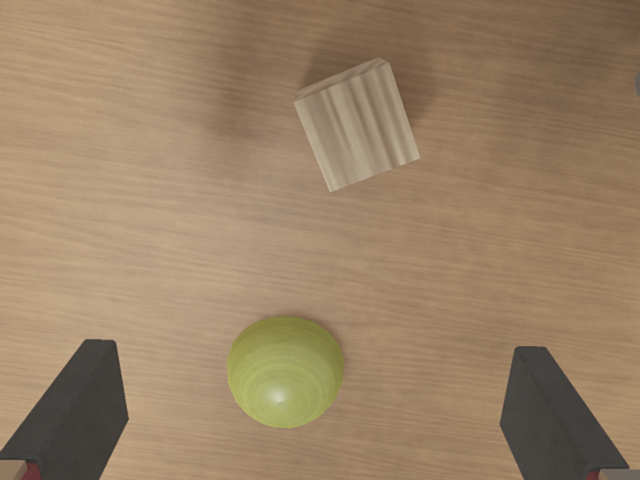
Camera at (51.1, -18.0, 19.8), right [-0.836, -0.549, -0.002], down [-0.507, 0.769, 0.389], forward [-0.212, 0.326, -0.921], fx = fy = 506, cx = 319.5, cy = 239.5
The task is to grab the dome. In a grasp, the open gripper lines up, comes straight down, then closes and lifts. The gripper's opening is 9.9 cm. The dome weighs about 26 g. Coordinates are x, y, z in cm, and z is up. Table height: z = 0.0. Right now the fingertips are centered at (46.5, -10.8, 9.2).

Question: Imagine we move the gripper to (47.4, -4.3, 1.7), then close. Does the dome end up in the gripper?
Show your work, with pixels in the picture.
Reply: Open fingertips: (103, 359) and (331, 363)
Their height above the table: 1.7 cm
Way in: a finger hits the dome at (331, 384).
Answer: No.
